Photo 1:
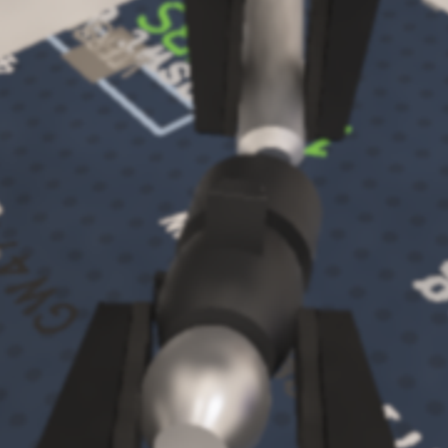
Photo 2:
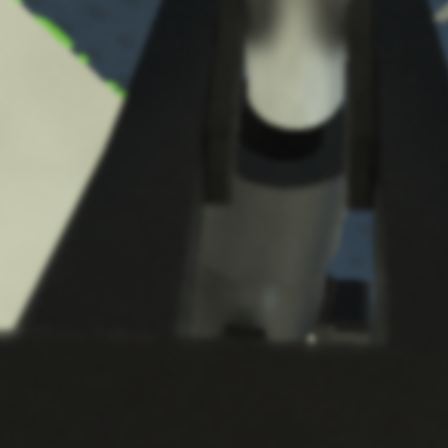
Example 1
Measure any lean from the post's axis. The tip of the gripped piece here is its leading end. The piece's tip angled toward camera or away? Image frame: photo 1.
away
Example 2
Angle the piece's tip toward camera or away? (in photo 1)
toward
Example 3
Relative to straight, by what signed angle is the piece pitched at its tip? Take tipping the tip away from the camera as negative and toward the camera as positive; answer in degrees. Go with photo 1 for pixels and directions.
-18°
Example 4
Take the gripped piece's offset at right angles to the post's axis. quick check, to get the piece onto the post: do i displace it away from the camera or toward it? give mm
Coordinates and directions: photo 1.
toward the camera, 1.4 mm
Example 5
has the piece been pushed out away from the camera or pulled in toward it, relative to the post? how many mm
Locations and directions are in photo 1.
pushed out away from the camera, 1.4 mm
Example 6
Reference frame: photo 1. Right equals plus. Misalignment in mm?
-1.9 mm
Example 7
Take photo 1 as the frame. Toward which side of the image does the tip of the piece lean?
Right
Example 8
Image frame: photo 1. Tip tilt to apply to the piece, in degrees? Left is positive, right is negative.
+7°
